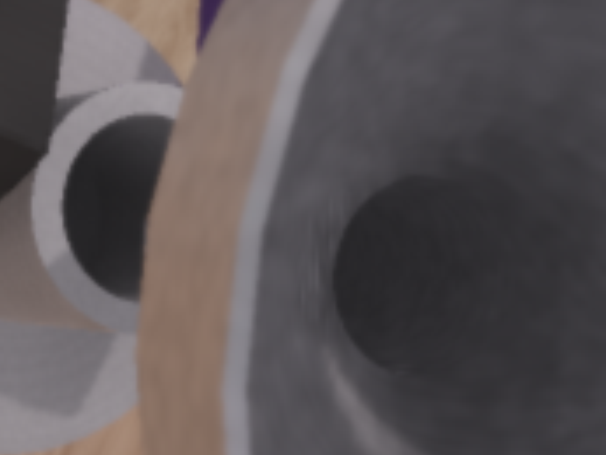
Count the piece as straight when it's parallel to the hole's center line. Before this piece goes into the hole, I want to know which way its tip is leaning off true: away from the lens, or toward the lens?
Away from the lens

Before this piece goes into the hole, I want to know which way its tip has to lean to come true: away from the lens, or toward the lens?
Toward the lens

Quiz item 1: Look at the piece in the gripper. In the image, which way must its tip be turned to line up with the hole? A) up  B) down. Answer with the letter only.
B

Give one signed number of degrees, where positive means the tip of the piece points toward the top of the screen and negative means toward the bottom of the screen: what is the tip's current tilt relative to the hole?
3

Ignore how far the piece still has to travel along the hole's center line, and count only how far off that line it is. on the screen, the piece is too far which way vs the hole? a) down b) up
a

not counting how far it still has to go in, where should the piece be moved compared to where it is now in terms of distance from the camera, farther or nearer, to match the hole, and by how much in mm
nearer, 2.2 mm

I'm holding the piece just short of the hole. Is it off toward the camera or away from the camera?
It's off away from the camera.
